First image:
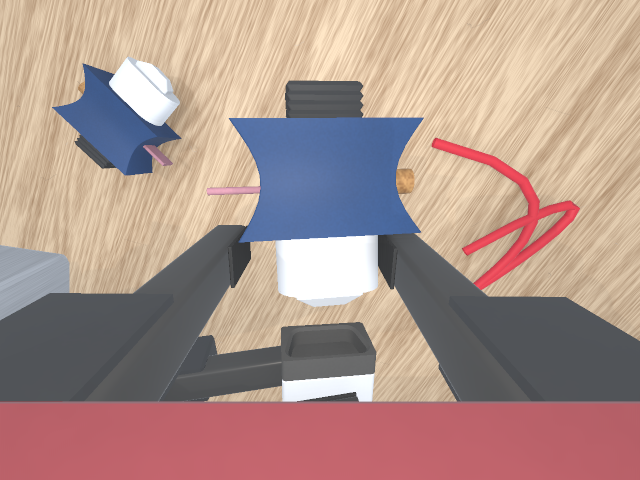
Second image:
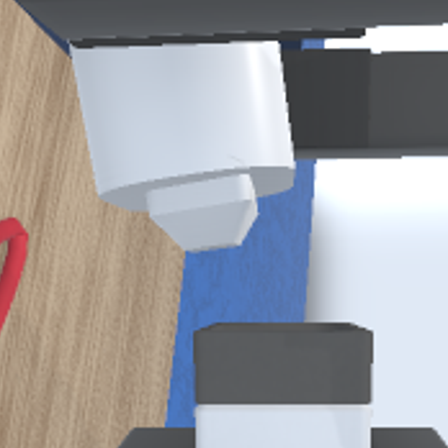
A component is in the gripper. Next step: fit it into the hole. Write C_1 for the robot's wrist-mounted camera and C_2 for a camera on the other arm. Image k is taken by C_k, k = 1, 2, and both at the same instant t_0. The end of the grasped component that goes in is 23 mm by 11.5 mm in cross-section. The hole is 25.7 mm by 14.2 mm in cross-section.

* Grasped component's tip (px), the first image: (328, 302)
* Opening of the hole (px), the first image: (325, 339)
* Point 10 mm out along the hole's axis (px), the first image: (326, 313)
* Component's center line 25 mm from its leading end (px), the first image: (326, 233)
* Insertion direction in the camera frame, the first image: [-0.02, 0.96, 0.29]
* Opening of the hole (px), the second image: (283, 326)
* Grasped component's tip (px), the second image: (213, 247)
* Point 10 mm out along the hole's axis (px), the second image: (283, 241)
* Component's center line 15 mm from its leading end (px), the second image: (192, 115)
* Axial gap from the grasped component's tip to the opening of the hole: 9.3 mm
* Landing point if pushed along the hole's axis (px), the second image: (214, 325)
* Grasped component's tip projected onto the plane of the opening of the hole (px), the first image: (327, 325)
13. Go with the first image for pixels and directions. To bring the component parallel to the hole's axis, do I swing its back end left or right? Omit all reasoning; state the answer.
Right
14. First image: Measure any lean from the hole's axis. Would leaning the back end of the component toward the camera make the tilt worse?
No
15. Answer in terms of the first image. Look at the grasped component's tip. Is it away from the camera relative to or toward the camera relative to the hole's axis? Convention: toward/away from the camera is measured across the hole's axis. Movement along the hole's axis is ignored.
Away
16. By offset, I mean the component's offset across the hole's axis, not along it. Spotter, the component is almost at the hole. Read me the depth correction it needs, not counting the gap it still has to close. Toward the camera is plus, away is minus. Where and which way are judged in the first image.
+8.6 mm
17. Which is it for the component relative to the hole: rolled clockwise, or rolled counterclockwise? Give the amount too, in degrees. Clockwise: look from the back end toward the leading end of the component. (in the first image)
0 degrees
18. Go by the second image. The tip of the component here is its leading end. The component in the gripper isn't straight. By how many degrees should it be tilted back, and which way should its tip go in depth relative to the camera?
2°, tip toward the camera
